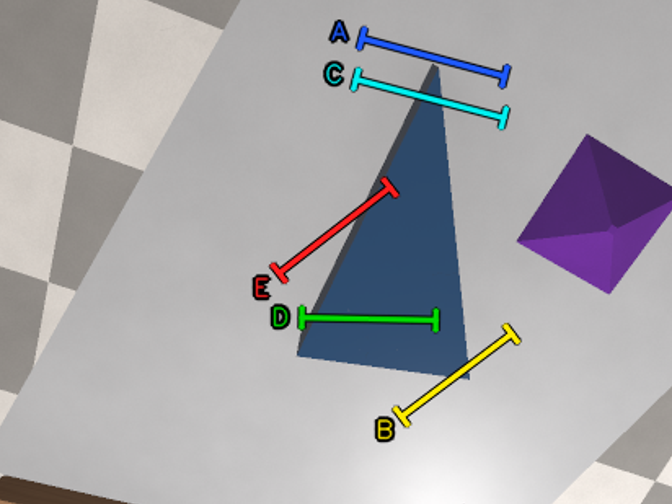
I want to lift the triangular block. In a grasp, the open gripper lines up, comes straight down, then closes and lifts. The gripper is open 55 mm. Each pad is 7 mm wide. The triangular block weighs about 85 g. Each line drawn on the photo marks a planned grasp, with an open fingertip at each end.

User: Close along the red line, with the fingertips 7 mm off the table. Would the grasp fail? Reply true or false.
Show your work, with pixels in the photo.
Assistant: Open fingertips: (279, 273) and (389, 187)
Way in: a finger hits the triangular block at (405, 169).
Answer: true
